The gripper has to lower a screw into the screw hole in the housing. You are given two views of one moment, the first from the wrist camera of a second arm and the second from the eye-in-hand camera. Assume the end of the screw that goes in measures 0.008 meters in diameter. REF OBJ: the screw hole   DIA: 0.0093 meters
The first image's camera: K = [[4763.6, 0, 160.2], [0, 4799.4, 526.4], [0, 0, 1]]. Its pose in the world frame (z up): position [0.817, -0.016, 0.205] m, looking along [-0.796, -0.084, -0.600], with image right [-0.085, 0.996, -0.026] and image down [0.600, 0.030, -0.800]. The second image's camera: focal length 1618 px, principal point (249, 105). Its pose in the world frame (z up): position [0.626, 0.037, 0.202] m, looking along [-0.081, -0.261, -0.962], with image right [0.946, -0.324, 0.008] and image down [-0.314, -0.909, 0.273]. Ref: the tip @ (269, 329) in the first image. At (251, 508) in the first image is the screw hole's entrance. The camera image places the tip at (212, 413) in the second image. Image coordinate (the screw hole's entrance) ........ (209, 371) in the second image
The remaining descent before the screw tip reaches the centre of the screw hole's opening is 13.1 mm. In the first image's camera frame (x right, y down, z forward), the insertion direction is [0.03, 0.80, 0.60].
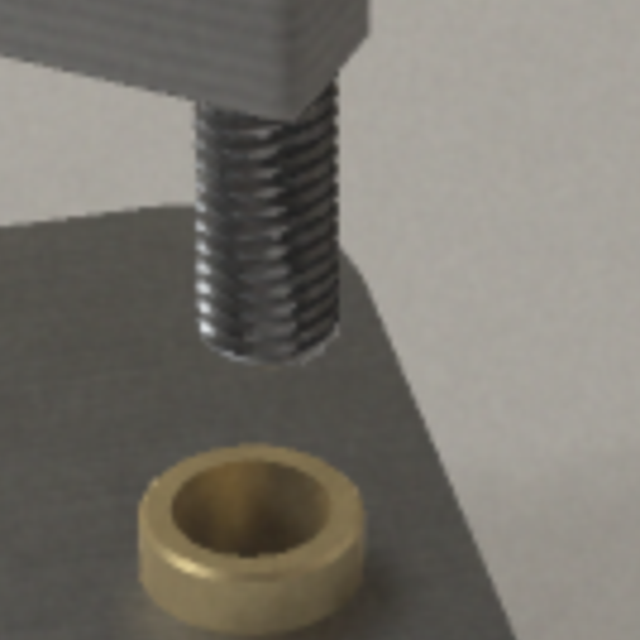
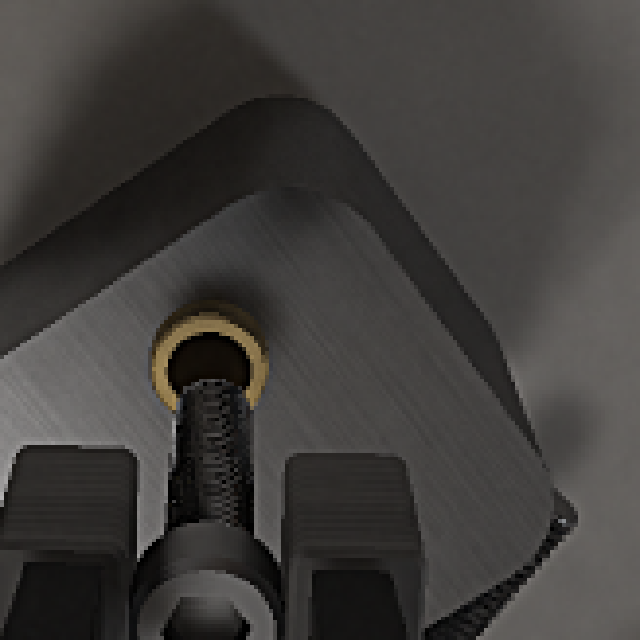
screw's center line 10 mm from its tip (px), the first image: (267, 176)
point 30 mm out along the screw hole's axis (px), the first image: (242, 55)
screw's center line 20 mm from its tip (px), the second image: (209, 516)
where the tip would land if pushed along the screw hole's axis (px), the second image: (214, 358)
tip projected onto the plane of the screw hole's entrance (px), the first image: (272, 519)
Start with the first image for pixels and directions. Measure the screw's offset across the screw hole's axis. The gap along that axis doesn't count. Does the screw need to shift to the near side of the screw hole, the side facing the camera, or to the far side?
far
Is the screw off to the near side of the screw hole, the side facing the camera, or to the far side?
near
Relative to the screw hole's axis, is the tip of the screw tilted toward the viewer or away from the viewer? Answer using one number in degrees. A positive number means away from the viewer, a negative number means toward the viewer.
0
